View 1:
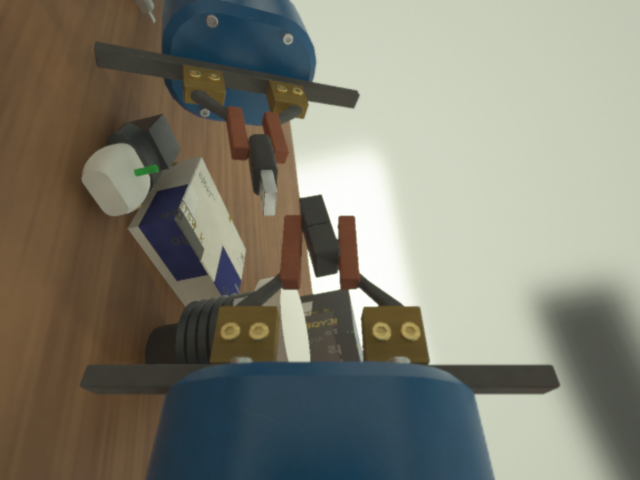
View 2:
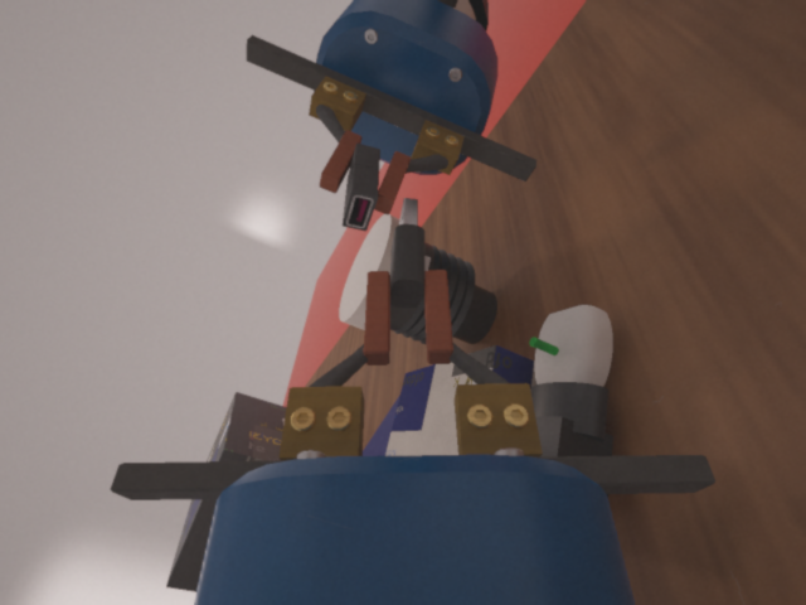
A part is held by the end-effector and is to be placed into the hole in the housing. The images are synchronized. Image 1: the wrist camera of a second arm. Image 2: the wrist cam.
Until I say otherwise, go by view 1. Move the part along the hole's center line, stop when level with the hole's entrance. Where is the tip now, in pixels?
(270, 206)

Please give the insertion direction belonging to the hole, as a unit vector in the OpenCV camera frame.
[0.23, 0.79, -0.57]

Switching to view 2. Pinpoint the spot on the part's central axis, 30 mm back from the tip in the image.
(406, 287)

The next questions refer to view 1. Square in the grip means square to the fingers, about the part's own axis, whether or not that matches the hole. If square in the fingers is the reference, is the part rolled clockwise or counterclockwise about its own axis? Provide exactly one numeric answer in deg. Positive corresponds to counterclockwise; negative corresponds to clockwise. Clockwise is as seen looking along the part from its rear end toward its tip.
-8

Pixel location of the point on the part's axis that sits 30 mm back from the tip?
(259, 152)

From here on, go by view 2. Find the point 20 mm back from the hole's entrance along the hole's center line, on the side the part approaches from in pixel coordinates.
(355, 259)

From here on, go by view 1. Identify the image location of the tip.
(269, 204)

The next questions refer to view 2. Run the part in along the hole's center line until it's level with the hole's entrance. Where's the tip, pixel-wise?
(408, 209)

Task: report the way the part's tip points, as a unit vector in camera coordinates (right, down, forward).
[0.02, -0.84, 0.54]

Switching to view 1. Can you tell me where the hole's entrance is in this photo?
(311, 210)

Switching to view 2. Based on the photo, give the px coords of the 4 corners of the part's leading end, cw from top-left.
(403, 196), (418, 198), (412, 224), (399, 223)

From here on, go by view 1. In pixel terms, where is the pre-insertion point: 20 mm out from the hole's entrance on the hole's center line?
(300, 174)

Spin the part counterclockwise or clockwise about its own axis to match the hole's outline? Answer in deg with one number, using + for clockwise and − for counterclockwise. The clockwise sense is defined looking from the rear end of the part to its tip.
10

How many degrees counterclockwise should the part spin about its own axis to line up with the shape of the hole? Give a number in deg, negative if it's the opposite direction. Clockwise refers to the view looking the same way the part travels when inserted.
-10

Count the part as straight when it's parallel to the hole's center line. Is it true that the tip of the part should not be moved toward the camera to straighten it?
Yes

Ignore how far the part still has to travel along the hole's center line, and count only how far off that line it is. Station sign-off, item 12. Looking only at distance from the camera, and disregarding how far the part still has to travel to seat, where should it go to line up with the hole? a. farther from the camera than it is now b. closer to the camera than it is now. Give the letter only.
a

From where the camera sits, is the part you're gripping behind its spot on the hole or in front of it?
In front

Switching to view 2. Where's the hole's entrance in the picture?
(359, 212)

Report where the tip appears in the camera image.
(408, 211)

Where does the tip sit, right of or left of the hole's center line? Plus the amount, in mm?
Right, 15.9 mm

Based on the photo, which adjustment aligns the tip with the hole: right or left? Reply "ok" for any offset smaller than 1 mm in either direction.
Left
